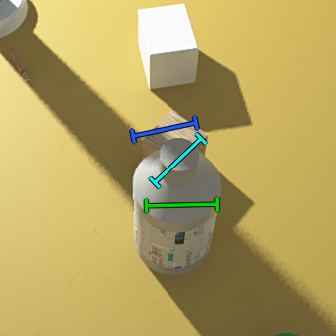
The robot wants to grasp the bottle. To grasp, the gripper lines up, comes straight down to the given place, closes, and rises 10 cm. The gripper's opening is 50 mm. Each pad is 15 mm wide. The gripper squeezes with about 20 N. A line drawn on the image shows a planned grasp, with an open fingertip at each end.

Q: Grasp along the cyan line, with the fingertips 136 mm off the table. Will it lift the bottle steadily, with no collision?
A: Yes.
